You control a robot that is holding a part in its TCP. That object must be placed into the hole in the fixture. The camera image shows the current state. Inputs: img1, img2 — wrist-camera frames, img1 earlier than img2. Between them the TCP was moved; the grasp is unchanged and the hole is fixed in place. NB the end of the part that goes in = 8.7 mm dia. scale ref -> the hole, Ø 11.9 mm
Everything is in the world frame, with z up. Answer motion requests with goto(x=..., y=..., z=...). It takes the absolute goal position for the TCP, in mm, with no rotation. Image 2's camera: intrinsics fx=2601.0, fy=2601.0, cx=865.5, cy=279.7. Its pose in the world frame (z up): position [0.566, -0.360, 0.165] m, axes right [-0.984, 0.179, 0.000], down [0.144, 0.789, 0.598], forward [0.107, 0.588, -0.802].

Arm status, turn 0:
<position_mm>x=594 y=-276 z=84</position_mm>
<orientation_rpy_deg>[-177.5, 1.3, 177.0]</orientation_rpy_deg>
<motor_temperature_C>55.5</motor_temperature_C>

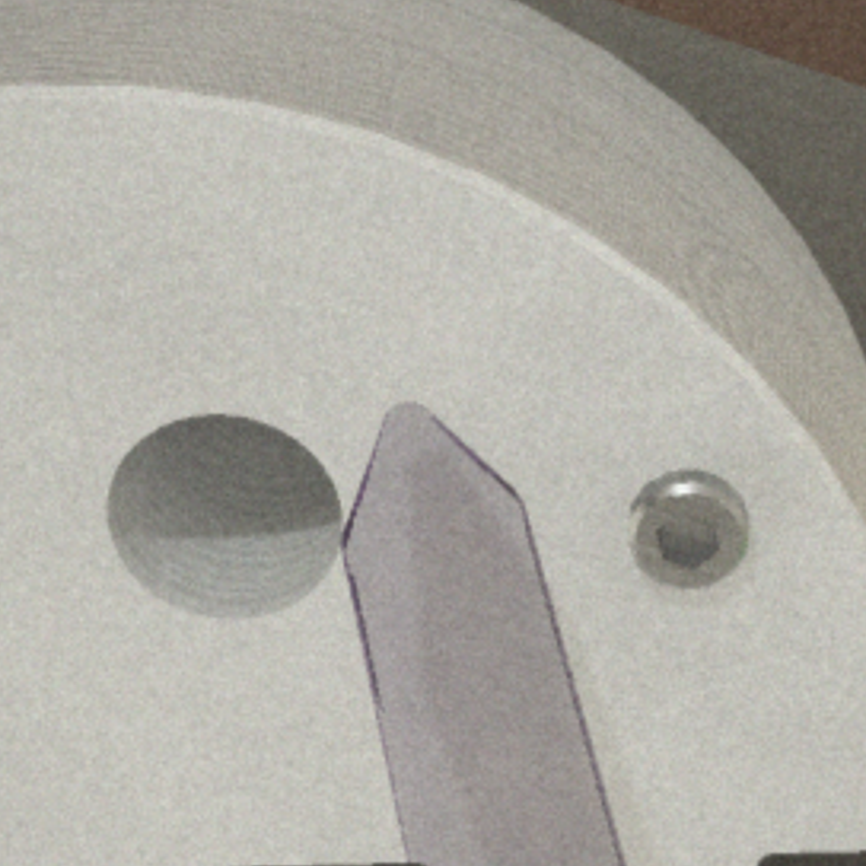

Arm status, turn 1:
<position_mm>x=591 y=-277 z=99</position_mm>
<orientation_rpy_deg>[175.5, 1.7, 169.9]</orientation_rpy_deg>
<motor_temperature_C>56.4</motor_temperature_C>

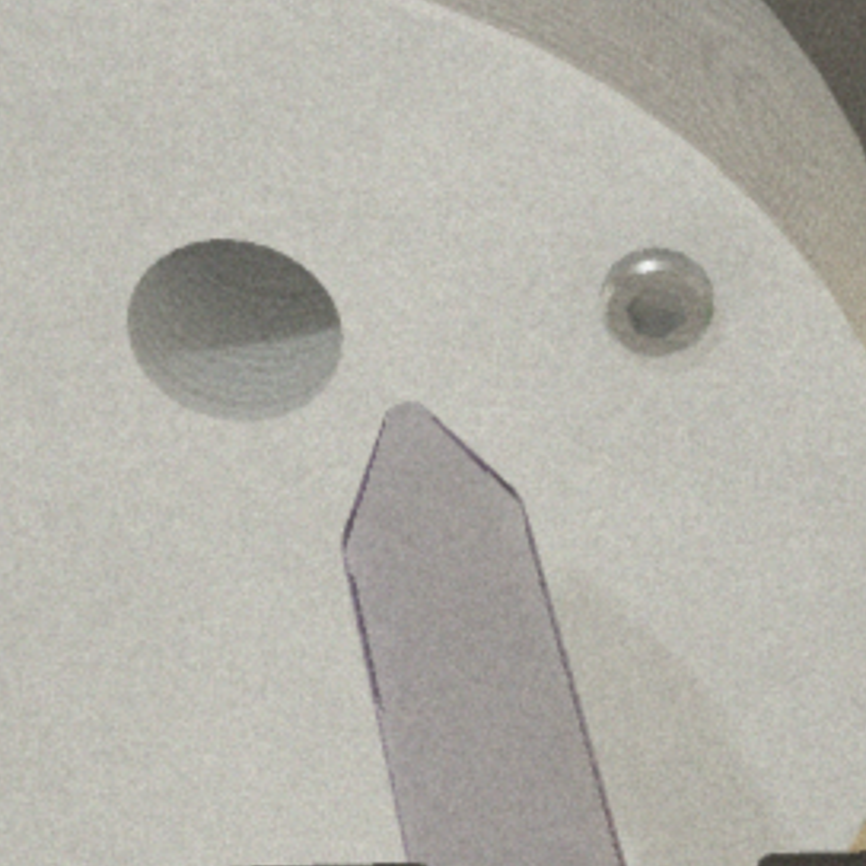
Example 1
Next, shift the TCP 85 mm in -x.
goto(x=506, y=-277, z=99)
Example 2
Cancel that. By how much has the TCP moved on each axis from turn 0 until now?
x=-3 y=-1 z=15
